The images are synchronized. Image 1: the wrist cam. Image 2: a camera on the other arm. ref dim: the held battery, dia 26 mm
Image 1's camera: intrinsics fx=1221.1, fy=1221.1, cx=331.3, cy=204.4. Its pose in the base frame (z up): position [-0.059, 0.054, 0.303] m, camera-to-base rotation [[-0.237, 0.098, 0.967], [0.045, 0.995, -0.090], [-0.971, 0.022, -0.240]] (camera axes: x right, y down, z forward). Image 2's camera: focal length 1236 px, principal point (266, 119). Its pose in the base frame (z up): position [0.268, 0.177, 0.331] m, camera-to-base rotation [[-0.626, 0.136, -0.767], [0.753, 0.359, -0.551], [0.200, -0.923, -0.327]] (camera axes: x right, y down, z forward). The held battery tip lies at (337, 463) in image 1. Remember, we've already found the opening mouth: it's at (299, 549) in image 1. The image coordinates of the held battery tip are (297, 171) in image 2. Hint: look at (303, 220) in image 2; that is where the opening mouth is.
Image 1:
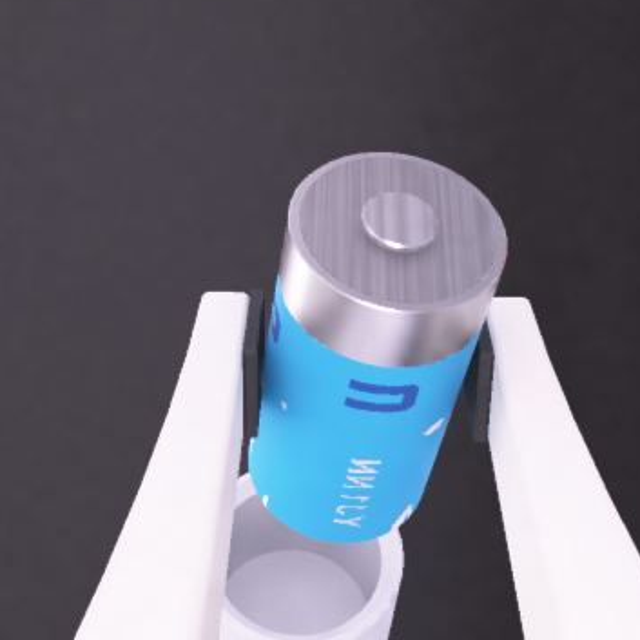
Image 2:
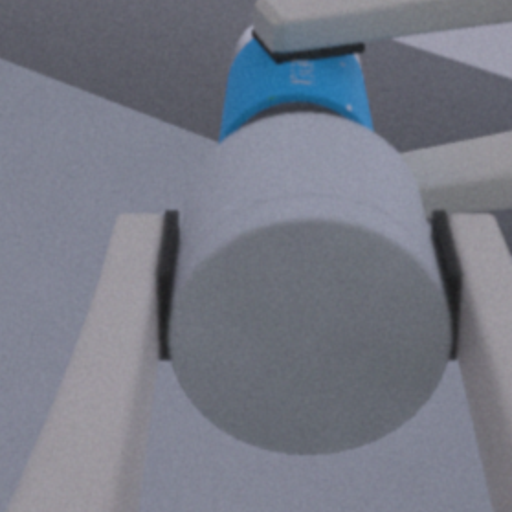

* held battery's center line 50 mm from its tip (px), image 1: (398, 225)
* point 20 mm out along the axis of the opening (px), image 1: (306, 478)
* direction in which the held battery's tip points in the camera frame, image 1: [-0.14, 0.70, 0.70]
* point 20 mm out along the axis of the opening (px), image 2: (299, 158)
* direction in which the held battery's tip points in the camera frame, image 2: [-0.01, 0.35, -0.94]
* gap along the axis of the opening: 23.9 mm
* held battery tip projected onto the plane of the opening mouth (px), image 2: (301, 246)
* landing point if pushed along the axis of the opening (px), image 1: (325, 550)

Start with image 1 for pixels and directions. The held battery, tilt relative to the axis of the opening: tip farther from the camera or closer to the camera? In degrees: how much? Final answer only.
0 degrees

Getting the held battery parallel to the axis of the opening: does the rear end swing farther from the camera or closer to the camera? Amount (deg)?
0 degrees

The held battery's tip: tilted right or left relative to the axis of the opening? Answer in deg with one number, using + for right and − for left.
-4

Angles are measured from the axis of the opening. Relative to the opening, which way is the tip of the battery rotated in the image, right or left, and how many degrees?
Left, 4 degrees

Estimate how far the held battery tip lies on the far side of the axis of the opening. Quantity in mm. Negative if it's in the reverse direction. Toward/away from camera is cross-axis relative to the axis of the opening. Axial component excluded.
0.5
